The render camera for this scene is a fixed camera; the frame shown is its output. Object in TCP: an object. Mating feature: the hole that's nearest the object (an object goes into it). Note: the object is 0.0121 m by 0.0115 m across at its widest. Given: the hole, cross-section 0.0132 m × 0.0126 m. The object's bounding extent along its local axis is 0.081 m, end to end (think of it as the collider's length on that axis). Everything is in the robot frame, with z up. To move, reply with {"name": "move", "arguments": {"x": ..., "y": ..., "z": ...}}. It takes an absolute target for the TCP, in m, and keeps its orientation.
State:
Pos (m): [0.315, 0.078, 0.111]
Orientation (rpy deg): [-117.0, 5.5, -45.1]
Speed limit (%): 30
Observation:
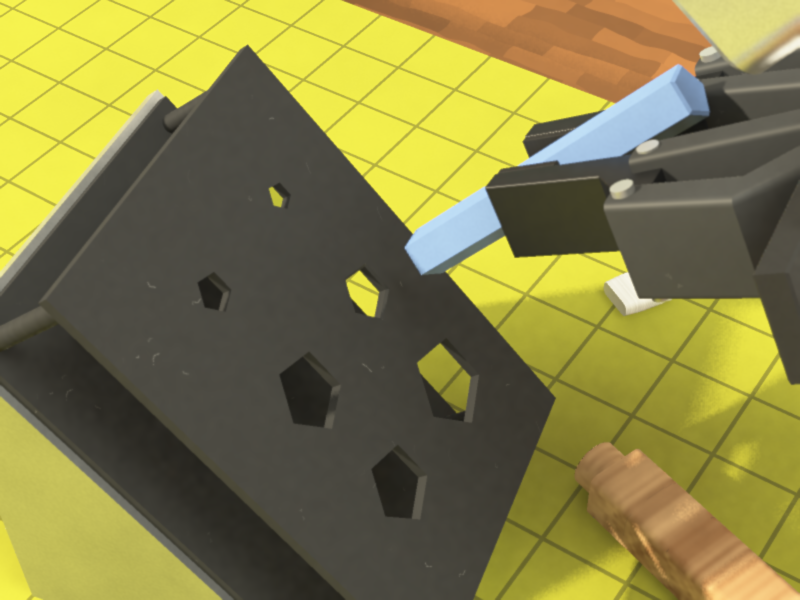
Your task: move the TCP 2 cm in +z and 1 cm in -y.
{"name": "move", "arguments": {"x": 0.315, "y": 0.068, "z": 0.131}}
